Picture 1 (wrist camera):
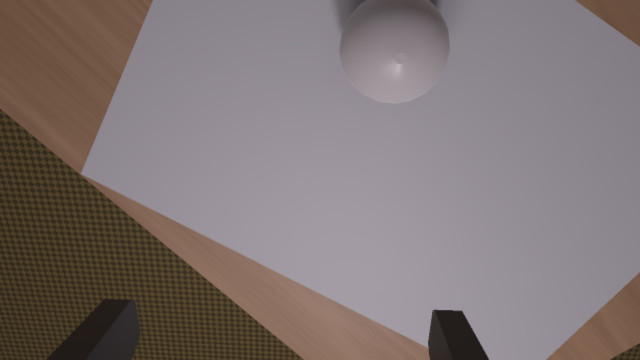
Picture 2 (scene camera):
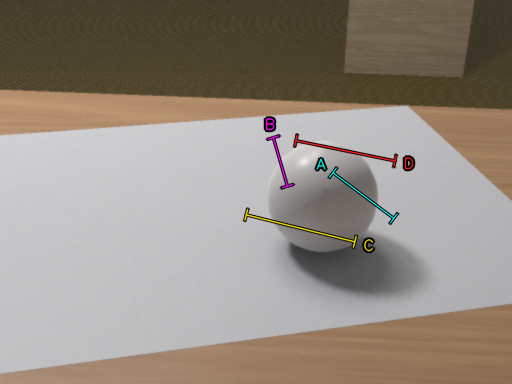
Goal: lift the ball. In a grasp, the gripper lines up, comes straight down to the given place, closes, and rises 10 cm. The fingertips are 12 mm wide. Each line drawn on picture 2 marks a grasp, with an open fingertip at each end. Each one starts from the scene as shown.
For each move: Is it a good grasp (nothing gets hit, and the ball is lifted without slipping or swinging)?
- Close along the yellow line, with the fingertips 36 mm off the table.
No
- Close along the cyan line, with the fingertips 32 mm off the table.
No
